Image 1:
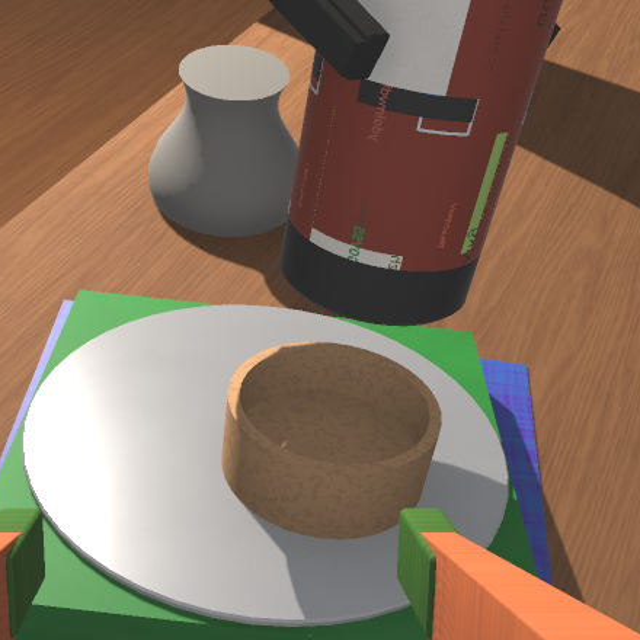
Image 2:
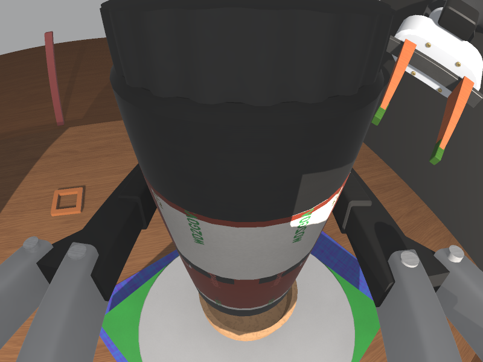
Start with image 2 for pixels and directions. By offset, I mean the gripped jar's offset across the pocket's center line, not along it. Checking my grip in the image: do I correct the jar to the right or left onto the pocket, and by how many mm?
Right, 6 mm
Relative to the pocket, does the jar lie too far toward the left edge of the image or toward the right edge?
It lies too far toward the left edge.
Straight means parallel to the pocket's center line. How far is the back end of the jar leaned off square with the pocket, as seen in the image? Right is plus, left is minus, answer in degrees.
-3°
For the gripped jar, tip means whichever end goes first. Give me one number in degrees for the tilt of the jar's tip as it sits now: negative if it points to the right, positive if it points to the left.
-3°
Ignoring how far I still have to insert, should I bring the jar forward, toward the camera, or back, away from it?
I should bring it back.
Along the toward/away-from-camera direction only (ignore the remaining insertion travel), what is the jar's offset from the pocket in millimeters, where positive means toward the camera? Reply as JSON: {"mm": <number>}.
{"mm": 1}
